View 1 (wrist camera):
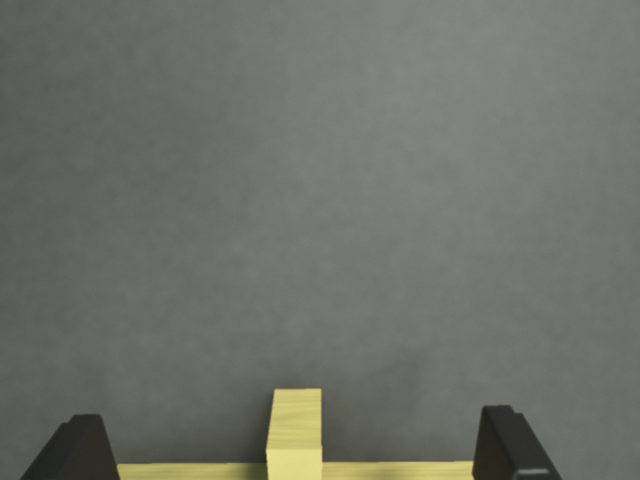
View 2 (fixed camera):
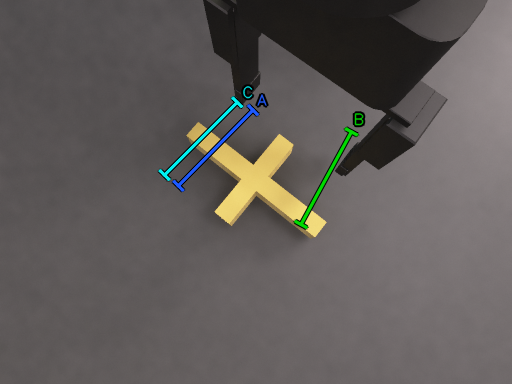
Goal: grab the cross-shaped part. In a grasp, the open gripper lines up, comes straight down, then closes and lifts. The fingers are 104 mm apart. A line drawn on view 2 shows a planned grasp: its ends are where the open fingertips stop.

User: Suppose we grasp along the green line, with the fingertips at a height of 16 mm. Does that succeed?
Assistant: No
